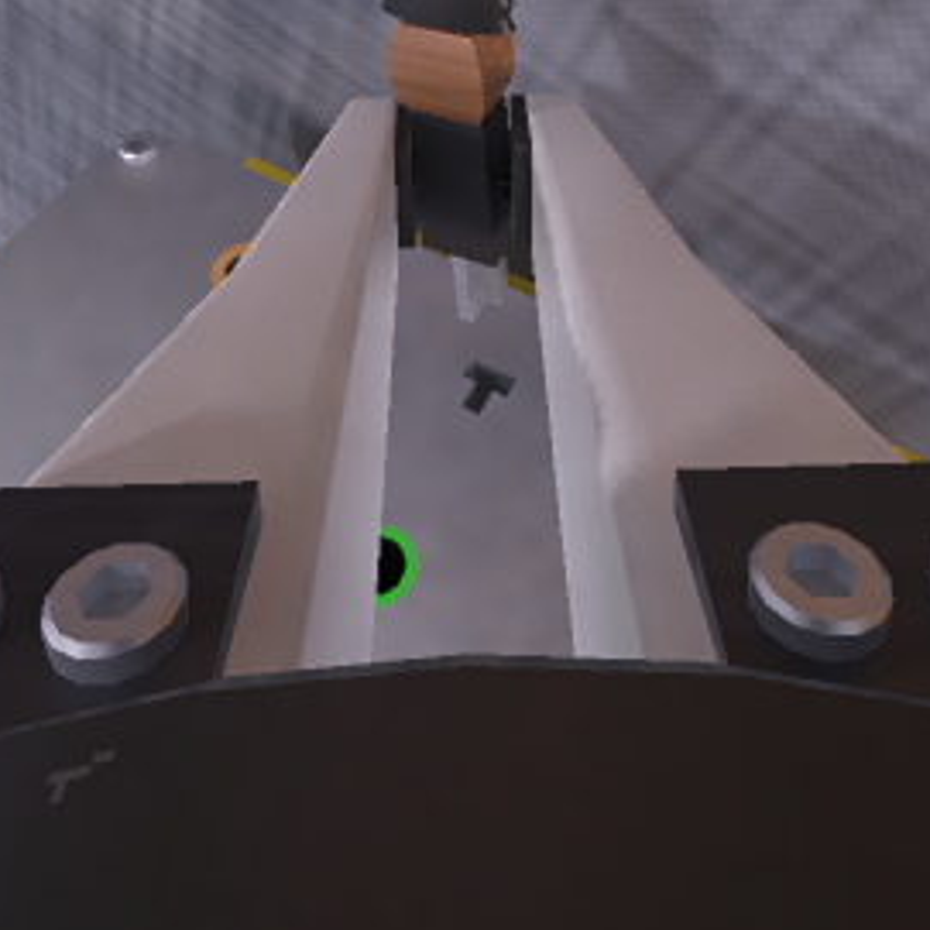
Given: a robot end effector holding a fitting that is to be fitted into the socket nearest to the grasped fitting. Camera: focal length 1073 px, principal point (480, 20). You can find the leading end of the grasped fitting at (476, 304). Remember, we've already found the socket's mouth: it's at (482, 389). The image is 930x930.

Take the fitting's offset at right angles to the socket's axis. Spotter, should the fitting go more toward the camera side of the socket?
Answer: Yes
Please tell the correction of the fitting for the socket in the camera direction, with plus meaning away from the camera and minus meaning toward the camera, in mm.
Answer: -2 mm
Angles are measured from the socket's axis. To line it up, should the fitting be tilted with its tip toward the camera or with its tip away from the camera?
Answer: Tilt it 11° with its tip away from the camera.
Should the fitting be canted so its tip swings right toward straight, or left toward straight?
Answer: Left
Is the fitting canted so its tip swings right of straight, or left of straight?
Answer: Right
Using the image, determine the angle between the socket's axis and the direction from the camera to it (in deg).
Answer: 29 degrees
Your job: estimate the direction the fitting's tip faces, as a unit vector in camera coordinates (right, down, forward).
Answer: [0.07, 0.86, 0.51]
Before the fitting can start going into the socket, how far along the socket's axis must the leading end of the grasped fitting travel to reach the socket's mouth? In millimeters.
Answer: 17 mm
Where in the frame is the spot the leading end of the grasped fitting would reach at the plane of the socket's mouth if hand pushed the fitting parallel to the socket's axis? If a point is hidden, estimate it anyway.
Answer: (479, 373)
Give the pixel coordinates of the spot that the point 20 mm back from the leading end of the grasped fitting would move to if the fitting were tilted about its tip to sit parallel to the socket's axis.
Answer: (471, 208)
